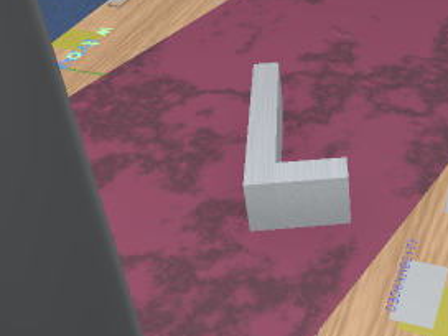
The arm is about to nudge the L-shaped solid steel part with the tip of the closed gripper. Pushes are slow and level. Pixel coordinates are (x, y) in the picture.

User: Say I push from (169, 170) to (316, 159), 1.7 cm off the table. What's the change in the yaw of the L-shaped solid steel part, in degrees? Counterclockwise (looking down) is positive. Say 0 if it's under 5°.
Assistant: 31
